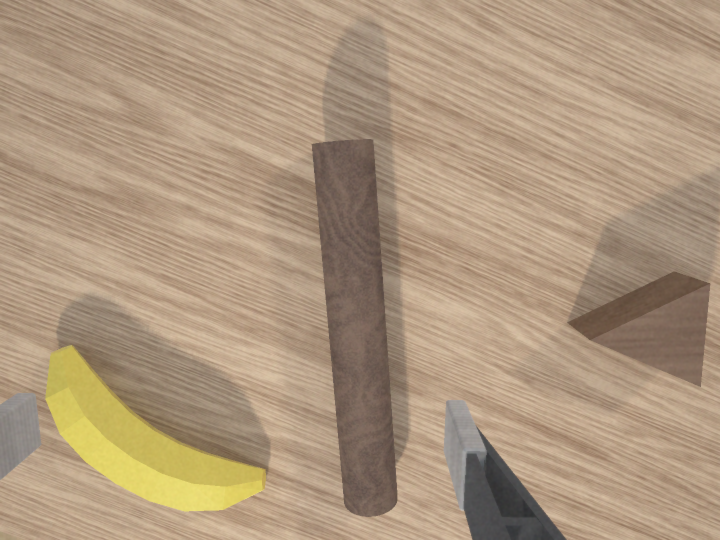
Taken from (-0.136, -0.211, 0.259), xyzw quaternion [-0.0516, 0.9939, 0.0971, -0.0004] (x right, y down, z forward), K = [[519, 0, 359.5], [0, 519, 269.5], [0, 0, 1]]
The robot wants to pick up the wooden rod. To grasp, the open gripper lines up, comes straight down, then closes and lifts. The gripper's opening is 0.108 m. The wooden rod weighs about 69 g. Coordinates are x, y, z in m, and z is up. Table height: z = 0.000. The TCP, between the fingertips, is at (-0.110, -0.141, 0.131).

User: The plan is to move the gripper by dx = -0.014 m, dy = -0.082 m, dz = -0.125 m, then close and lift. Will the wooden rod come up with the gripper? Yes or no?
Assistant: Yes

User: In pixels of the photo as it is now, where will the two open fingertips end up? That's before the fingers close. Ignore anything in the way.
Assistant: (228, 136) and (457, 139)

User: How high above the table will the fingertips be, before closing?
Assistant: 0.007 m
